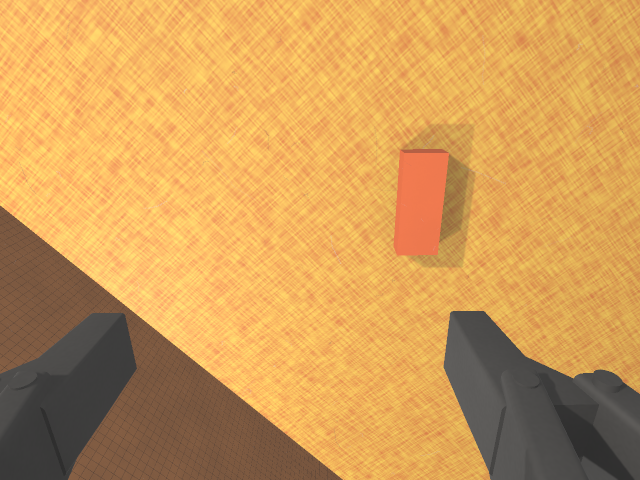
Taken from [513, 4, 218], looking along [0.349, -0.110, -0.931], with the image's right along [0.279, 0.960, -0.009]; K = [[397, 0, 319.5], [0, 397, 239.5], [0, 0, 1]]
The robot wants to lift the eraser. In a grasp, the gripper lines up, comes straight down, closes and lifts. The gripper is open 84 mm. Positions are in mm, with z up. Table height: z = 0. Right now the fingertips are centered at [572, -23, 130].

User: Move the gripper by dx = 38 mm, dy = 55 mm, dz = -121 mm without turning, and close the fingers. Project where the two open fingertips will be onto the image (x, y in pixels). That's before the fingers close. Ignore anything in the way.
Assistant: [344, 244] and [492, 243]

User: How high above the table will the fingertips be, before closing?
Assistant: 8 mm

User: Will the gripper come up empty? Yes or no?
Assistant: No

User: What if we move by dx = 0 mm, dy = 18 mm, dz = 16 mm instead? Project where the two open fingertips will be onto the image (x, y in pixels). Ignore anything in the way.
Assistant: [171, 367] and [548, 366]
